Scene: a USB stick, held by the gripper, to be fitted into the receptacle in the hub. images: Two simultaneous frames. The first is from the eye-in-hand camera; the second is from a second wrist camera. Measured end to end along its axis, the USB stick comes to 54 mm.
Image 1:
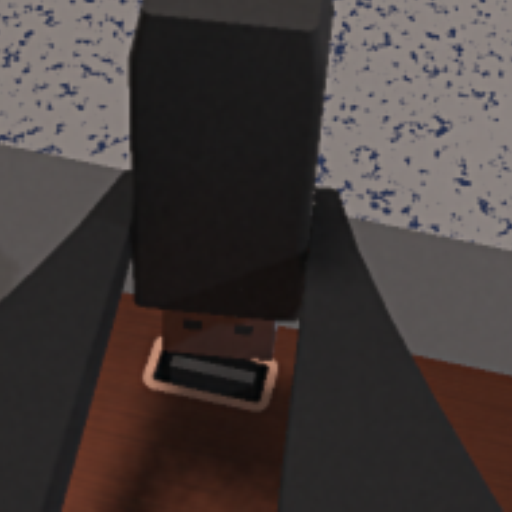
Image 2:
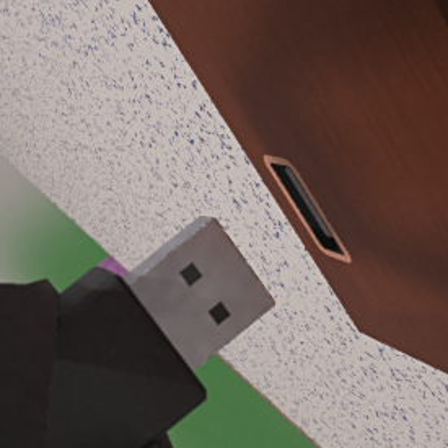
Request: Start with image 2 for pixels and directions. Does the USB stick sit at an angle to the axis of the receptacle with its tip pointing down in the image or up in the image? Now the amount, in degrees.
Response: 0 degrees
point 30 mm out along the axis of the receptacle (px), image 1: (216, 207)

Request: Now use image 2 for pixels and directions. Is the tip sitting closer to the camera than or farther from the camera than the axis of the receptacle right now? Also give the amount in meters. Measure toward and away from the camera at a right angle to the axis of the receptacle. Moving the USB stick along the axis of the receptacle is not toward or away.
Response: closer, 0.002 m
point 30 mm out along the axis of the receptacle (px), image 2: (96, 378)
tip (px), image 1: (219, 338)
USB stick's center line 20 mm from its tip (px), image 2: (95, 374)
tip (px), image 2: (239, 258)
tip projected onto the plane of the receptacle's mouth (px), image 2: (309, 202)
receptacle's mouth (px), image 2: (307, 208)
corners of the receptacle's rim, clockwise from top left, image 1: (163, 341), (270, 364), (259, 404), (150, 380)
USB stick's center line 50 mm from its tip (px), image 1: (234, 15)

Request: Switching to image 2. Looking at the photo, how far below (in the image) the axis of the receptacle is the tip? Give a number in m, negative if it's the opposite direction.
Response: 0.000

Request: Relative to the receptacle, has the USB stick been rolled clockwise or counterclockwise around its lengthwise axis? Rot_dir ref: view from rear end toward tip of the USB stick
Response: counterclockwise
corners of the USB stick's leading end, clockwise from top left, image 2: (200, 213), (214, 215), (278, 304), (261, 298)
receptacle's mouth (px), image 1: (211, 372)
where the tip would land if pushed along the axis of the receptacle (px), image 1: (217, 388)
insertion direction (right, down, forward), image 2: [0.78, -0.62, 0.03]

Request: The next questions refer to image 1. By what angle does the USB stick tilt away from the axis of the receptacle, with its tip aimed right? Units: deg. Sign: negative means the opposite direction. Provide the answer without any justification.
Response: 0
